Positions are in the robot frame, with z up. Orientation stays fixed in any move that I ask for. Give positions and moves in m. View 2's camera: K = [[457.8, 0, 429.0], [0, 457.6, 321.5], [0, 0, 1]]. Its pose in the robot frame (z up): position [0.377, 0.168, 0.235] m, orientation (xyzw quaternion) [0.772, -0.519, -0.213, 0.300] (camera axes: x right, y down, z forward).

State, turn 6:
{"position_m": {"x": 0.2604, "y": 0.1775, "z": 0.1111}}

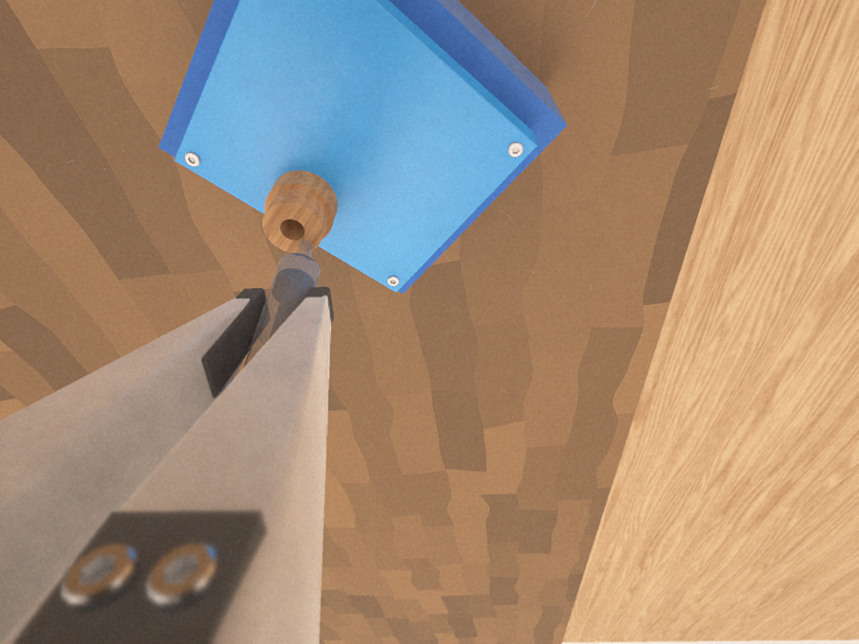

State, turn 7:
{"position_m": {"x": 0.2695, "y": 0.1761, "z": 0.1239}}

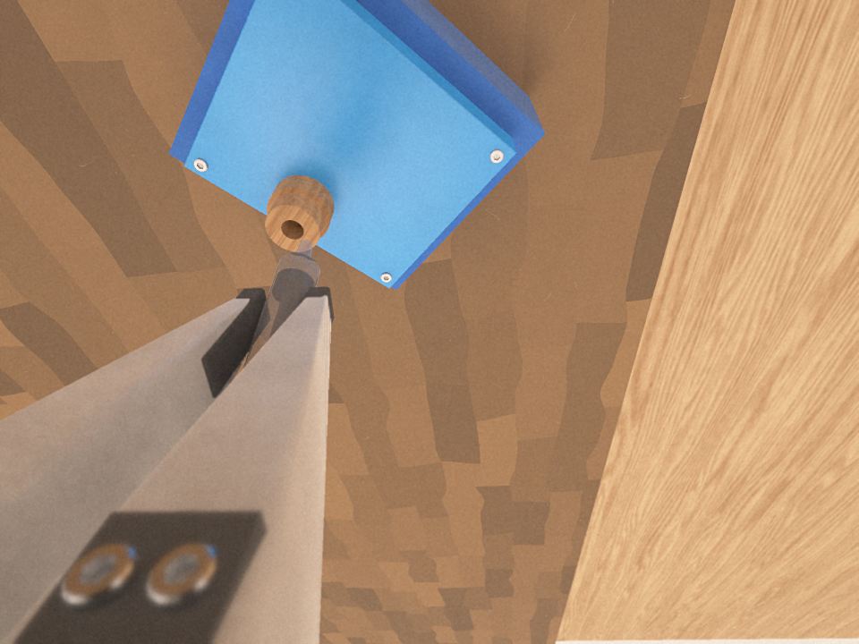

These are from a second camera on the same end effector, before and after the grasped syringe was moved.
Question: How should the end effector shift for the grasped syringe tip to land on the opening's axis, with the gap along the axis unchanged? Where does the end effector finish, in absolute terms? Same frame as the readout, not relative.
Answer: {"x": 0.2642, "y": 0.1833, "z": 0.1239}

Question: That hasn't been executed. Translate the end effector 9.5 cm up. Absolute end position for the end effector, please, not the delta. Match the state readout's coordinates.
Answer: {"x": 0.2695, "y": 0.1761, "z": 0.2189}

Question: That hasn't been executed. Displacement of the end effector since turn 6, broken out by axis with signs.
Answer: {"x": 0.0091, "y": -0.0014, "z": 0.0128}
